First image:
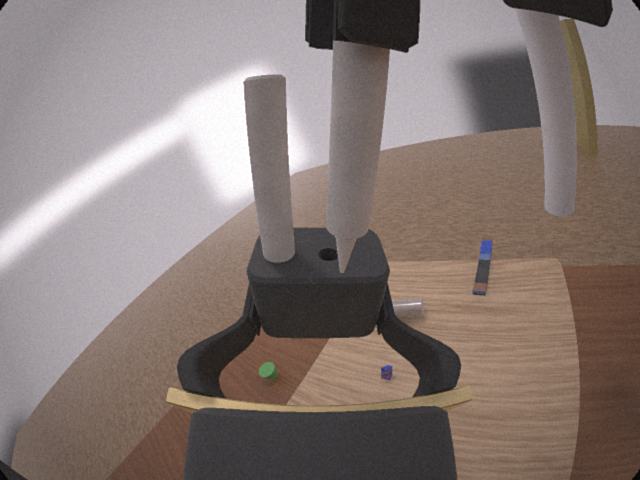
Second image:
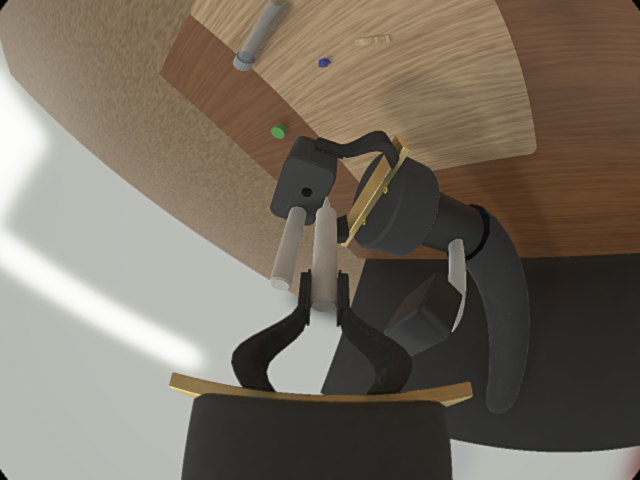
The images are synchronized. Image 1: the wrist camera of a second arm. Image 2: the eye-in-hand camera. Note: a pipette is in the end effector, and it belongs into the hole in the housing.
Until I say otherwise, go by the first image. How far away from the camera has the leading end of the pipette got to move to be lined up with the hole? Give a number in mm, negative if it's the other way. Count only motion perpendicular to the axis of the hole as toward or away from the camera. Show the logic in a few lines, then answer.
The first image: leading end at (342, 271), hole at (328, 254)
The second image: leading end at (326, 197), hole at (306, 192)
Let g be the gap along the axis, d the offset away from the first image's camera, and s the offset to the right in the first image
s ≈ 4.8 mm
In the first image it looks -5.4 mm out along the axis: 0.79 g + 0.62 d - 0.02 s = -5.4
In the second image it looks 12.9 mm across the axis (right is positive): -0.98 d + 0.21 s = 12.9
Solving: g = 2.8 mm, d = -12.1 mm
Final answer: 12.1
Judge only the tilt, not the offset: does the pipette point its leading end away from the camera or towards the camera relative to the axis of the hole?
Away
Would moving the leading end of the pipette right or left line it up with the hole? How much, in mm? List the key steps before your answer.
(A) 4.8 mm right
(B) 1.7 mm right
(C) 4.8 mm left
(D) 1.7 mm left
Leading end at (342, 271), hole at (328, 254)
Gap along the axis ≈ 2.9 mm
Pushed straight in, it lands at (341, 278)
Its miss has a component of 14.0 px right
Scale that way ≈ 2.89 px/mm
Offset = 14.0 / 2.89 = 4.8 mm
Final answer: C
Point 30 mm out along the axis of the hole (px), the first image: (330, 175)
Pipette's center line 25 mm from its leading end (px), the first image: (349, 202)
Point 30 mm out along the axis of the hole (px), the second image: (299, 222)
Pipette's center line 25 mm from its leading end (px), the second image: (326, 223)
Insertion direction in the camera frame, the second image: [0.10, -0.70, 0.71]
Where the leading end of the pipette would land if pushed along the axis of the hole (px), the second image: (327, 194)
